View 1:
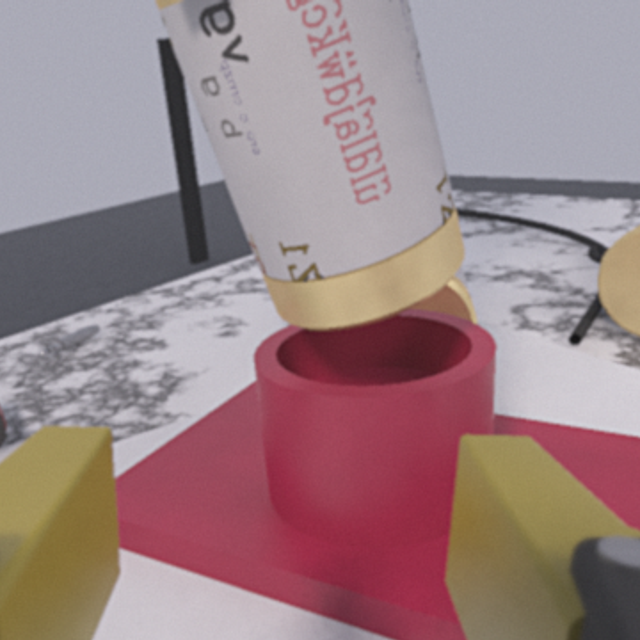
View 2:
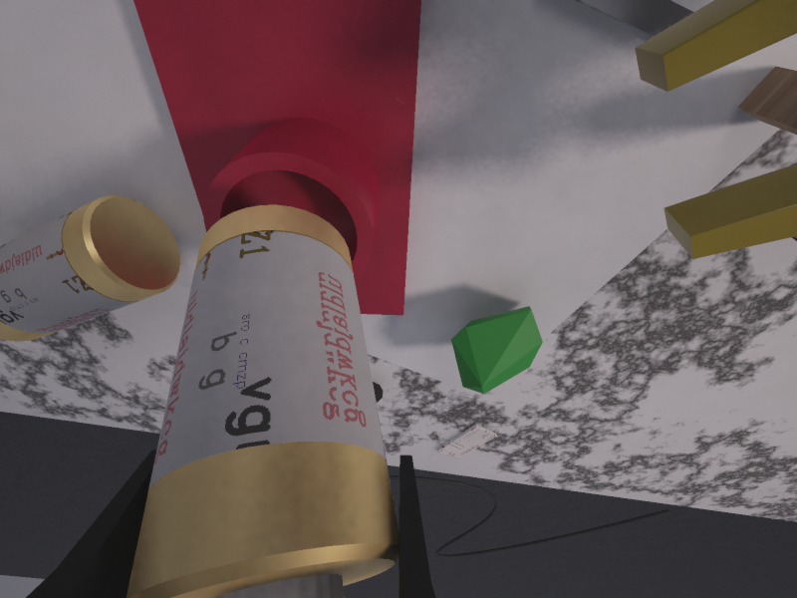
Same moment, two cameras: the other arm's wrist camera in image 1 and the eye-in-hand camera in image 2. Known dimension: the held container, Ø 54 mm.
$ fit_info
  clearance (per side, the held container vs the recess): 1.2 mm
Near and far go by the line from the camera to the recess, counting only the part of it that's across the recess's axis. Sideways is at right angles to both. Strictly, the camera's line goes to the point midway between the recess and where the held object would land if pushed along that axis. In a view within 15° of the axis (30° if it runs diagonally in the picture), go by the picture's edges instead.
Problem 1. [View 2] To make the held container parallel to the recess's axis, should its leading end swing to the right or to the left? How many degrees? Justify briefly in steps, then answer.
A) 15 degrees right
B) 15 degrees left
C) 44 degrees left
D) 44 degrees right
Leading end at [278, 262]
50 mm back along its center line: [278, 378]
If it were straight, that would be at [232, 363]
The difference has a component of 48.1 px to the right
At about 3.62 px/mm, that's 48.1 / 3.62 = 13.3 mm
Its tail end leans asin(13.3 / 50) = 15° that way, so its leading end points to the left
Final answer: A

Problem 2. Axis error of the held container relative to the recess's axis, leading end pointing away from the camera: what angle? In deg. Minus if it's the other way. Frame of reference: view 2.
-2
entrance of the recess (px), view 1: [372, 346]
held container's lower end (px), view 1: [369, 282]
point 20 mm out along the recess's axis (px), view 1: [369, 279]
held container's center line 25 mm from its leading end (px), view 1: [342, 197]
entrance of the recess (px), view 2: [289, 236]
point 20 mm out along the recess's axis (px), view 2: [277, 263]
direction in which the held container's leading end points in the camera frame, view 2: [-0.19, -0.74, 0.64]
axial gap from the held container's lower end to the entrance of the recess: 19.0 mm
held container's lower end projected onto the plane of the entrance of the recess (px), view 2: [290, 236]
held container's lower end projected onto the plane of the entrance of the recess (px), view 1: [371, 346]

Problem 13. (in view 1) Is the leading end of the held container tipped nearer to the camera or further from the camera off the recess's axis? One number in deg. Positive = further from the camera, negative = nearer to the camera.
7

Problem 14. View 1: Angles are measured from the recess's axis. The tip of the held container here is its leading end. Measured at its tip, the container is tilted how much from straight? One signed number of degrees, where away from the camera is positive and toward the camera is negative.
+7°
